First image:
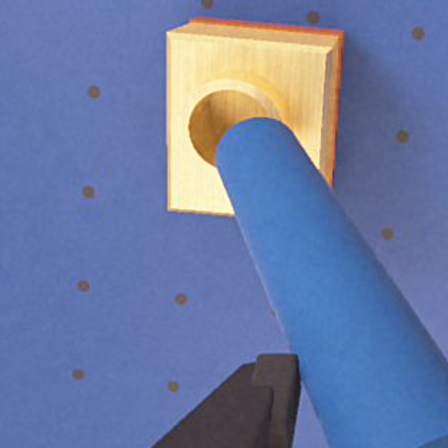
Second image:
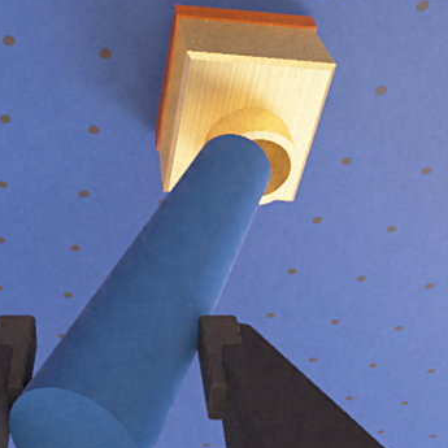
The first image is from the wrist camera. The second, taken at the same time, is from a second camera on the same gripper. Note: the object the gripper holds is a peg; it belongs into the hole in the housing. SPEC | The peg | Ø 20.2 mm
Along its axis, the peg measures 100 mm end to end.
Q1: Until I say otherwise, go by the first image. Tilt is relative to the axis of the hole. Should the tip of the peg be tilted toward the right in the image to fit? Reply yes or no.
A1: yes
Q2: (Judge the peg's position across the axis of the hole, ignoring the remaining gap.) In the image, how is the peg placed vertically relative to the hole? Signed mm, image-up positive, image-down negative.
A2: -4.6 mm
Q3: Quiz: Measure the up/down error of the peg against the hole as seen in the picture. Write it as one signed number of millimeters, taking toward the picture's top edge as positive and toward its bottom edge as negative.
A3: -4.6 mm
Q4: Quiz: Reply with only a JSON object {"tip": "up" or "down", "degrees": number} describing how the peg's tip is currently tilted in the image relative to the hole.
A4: {"tip": "up", "degrees": 9.8}
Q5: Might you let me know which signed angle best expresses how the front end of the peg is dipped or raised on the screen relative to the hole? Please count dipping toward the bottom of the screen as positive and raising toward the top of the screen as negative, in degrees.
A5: -9.8°
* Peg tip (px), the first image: (258, 156)
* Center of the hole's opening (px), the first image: (230, 131)
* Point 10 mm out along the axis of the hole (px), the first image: (221, 141)
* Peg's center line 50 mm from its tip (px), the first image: (320, 272)
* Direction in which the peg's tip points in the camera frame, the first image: [-0.37, -0.45, 0.81]
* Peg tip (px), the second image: (232, 168)
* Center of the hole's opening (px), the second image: (254, 169)
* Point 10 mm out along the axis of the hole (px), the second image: (261, 191)
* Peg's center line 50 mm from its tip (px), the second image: (178, 263)
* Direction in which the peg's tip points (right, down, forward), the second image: [0.37, -0.37, 0.85]
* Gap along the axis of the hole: 6.2 mm
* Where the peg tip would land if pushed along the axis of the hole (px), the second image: (229, 156)
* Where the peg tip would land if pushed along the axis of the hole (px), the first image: (262, 149)
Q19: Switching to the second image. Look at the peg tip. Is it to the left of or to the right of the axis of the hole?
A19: Left
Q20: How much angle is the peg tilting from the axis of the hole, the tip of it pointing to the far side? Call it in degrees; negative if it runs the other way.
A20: +17.3
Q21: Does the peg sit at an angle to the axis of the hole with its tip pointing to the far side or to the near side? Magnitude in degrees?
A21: Far side, 17.3°
